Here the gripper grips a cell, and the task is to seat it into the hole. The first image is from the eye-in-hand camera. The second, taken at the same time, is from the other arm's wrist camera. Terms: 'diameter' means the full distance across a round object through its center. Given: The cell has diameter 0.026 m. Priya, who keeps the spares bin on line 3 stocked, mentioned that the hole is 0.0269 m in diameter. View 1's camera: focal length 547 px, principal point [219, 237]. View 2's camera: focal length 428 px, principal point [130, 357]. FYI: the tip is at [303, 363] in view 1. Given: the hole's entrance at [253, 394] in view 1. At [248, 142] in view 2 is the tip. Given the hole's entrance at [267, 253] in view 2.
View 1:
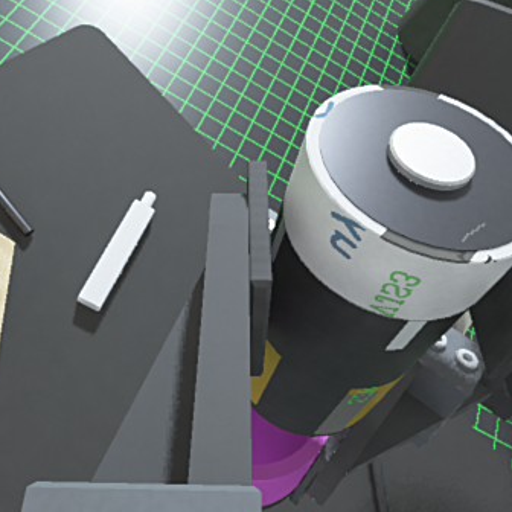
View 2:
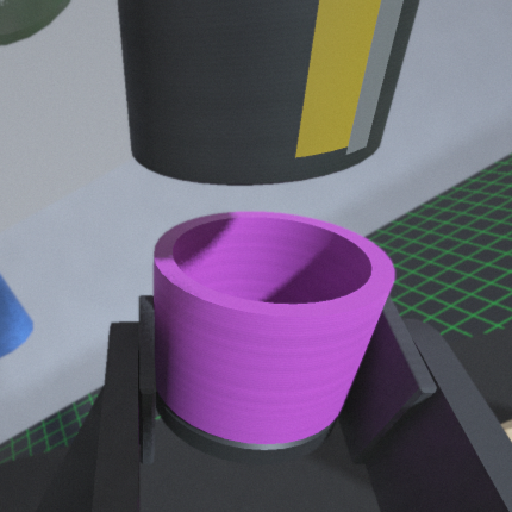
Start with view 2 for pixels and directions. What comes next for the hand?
Swing the cell's rear end 3.2 degrees right and 4.4 degrees away from the camera, pivoting on its tip. Move the cell 4 mm right and 6 mm away from the camera. Then push it straight in.
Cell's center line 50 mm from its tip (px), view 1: [428, 160]
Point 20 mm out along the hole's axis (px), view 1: [264, 348]
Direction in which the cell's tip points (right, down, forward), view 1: [-0.14, 0.61, 0.78]
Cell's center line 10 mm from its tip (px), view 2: [257, 28]
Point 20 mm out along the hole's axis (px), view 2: [299, 86]
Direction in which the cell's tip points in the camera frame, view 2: [0.10, 0.73, 0.67]
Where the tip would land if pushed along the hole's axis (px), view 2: [231, 268]
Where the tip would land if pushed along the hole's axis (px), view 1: [290, 396]
